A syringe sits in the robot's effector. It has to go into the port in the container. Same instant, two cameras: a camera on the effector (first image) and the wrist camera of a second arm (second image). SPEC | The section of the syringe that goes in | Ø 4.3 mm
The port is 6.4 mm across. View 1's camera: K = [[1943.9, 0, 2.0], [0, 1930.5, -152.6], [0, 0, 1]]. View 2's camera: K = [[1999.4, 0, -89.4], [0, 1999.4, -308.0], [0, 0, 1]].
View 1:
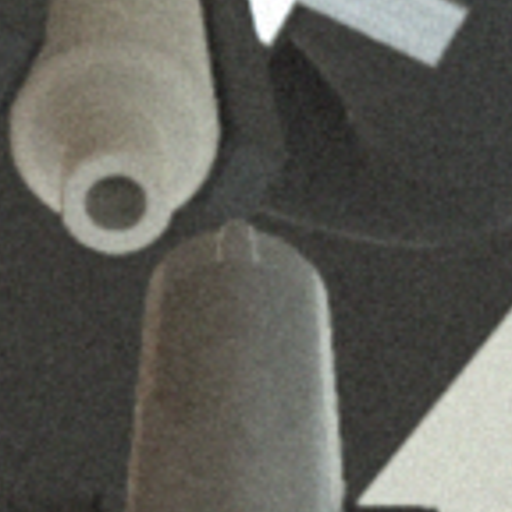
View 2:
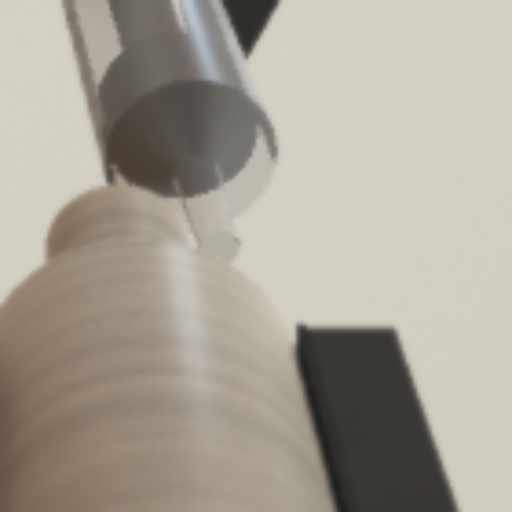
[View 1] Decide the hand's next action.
Tilt the syringe's back end 4° to the right, pivoting on its tip. Move the syringe 11.5 mm to the left. Then push it straight in.
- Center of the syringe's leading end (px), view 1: (237, 235)
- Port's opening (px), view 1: (115, 203)
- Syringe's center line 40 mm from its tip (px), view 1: (235, 480)
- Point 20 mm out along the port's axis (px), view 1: (119, 302)
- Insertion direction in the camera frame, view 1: [0.04, -0.28, 0.96]
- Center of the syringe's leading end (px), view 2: (220, 248)
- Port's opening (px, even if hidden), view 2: (117, 245)
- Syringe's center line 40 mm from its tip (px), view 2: (146, 21)
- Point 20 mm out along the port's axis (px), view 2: (100, 120)
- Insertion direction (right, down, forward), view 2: [-0.02, 0.30, -0.96]
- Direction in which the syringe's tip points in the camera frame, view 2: [0.05, 0.33, -0.94]
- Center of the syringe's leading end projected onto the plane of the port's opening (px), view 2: (235, 315)
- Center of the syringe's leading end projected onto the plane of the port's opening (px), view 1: (229, 190)
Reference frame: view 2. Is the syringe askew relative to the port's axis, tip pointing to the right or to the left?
Right
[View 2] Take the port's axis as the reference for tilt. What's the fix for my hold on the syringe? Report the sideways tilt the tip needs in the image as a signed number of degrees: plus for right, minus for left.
-4°
